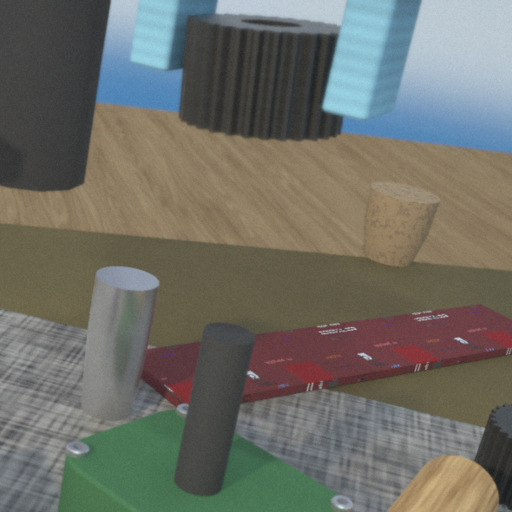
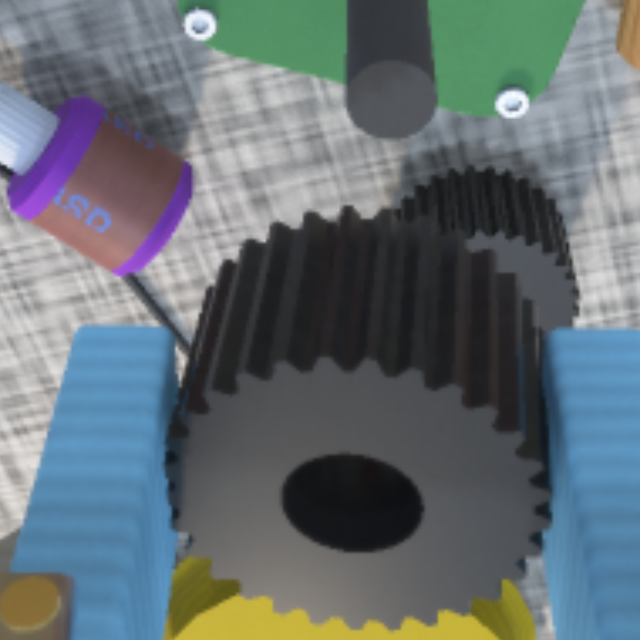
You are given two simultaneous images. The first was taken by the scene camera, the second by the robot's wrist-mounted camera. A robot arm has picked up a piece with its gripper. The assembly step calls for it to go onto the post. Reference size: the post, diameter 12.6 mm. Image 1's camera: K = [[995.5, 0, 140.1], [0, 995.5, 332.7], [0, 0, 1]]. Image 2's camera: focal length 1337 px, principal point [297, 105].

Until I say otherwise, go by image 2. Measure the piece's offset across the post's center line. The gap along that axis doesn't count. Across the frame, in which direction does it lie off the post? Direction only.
left

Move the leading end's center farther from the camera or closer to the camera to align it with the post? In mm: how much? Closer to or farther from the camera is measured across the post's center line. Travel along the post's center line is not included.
0 mm

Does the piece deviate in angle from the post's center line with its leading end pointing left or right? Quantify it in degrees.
5° right

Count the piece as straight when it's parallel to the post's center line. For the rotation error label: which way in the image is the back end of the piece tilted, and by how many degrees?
Left, 5°

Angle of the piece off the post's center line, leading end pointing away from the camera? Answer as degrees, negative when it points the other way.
-1
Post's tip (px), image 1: [229, 333]
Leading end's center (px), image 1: [259, 123]
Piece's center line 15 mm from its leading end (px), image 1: [267, 53]
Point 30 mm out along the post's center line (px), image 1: [254, 214]
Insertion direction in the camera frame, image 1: [-0.16, 0.90, 0.40]
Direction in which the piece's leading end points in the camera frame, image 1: [-0.07, 0.92, 0.39]
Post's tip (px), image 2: [391, 100]
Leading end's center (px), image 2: [369, 344]
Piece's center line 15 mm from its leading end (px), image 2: [357, 452]
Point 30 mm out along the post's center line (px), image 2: [396, 231]
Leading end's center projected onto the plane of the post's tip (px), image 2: [366, 99]
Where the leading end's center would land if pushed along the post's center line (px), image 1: [217, 328]

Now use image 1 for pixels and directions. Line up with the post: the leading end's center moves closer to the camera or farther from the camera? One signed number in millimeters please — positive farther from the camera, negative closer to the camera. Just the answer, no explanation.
-1

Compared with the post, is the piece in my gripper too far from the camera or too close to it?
It's too far from the camera.
